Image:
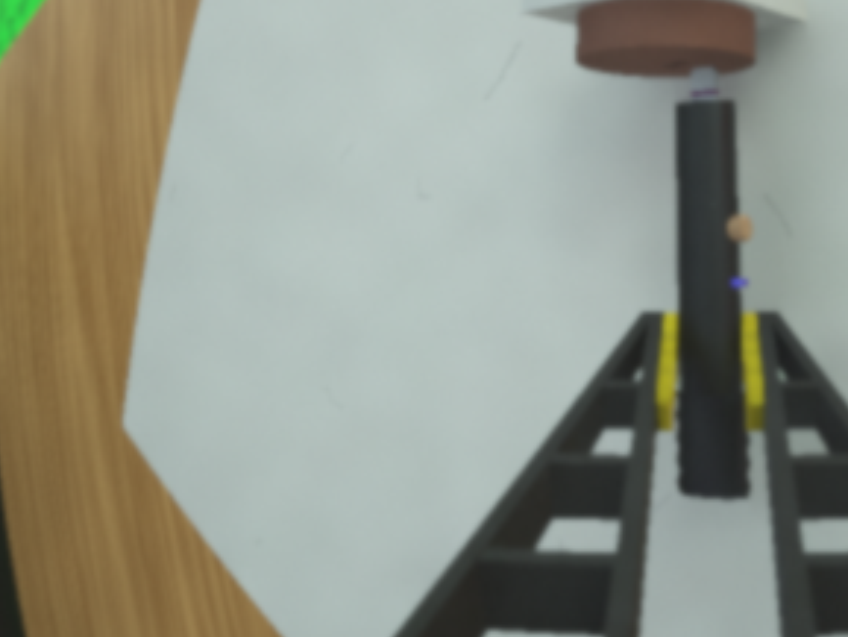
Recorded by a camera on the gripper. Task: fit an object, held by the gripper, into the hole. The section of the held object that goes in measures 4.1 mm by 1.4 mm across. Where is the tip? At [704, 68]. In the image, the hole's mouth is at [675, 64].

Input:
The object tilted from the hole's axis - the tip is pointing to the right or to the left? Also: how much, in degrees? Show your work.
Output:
Tip at [704, 68]
50 mm back along its center line: [711, 392]
If it were straight, that would be at [704, 392]
The difference has a component of 7.2 px to the right
At about 6.56 px/mm, that's 7.2 / 6.56 = 1.1 mm
Its back end leans asin(1.1 / 50) = 1° that way, so its tip points to the left
Final answer: 1° left
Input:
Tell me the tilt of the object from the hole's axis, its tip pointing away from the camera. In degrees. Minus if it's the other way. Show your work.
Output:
If it were straight, the object would be seen about 80° from end-on
It's seen about 79° from end-on
Its back end leans 80 - 79 = 1° nearer to the camera, so its tip points further from the camera
Final answer: 1
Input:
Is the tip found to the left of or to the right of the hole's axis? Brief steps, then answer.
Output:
Tip at [704, 68], hole at [675, 64]
Gap along the axis ≈ 1.5 mm
Pushed straight in, it lands at [704, 58]
Its miss has a component of 28.5 px to the right
Scale that way ≈ 6.32 px/mm
Offset = 28.5 / 6.32 = 4.5 mm
Final answer: Right
